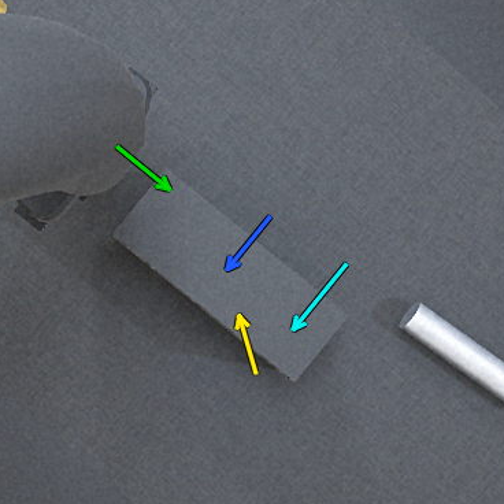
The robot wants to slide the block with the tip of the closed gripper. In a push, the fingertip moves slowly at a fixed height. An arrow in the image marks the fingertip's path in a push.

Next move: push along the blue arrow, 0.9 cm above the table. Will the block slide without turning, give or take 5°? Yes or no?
Yes
